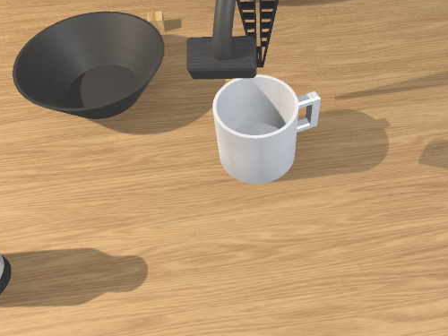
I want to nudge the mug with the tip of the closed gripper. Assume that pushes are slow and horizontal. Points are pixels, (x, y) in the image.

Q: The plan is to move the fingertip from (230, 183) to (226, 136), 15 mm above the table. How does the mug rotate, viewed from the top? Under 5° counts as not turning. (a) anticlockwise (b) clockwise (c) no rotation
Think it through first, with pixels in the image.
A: In the image, it goes mostly up.
The center of mass is at (261, 132). Projected to the push's height, it's at (261, 141).
The push's line passes left of the center of mass.
Pushing up, left of the center of mass, turns it clockwise.
Answer: b
